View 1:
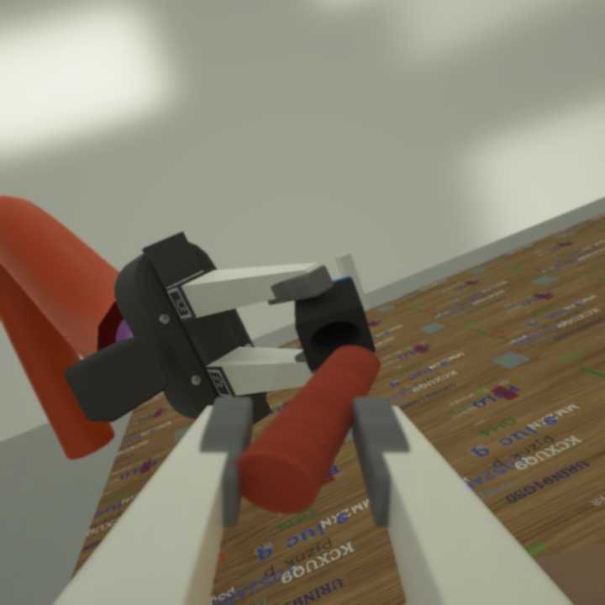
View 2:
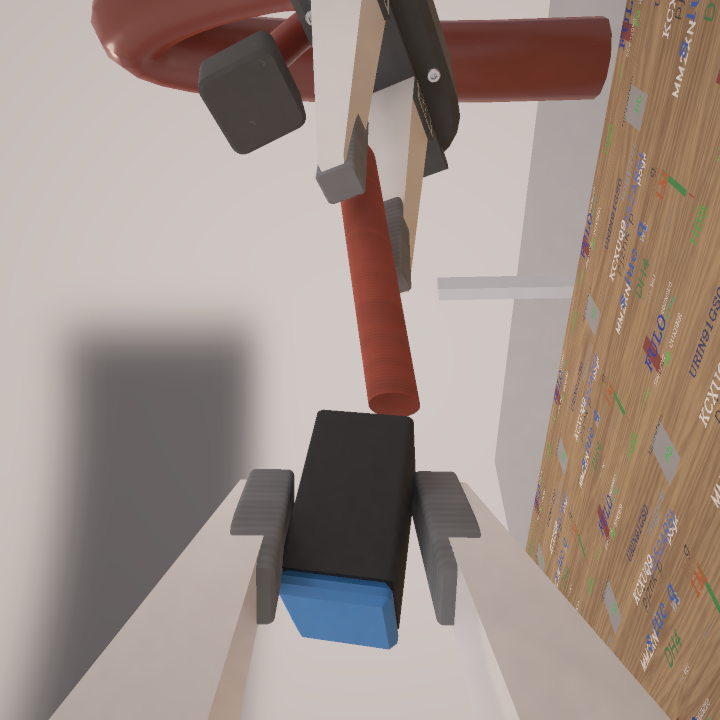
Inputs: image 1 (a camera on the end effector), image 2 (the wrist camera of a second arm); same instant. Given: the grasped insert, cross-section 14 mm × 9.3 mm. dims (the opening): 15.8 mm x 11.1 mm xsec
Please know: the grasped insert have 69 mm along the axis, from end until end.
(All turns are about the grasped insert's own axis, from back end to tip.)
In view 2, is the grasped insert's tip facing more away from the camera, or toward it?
Toward
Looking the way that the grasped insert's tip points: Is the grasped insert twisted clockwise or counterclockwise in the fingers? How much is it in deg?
Clockwise, 8°
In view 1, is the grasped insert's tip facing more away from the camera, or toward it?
Away
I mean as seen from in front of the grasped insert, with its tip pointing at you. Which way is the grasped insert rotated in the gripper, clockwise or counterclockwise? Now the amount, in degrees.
Counterclockwise, 8°
